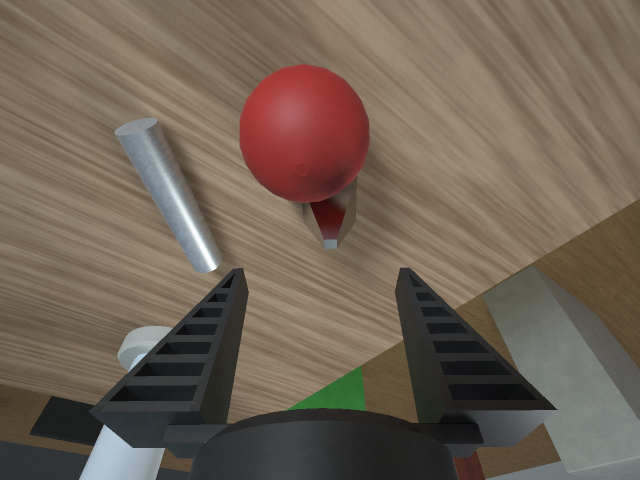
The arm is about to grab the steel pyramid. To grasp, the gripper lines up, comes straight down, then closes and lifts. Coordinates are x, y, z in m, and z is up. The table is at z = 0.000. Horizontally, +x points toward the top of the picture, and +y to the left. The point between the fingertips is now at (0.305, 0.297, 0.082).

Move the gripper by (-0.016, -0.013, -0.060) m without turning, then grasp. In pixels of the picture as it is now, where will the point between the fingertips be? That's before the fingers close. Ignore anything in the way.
(340, 228)

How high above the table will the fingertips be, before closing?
0.022 m

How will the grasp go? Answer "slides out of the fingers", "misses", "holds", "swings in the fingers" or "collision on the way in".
holds
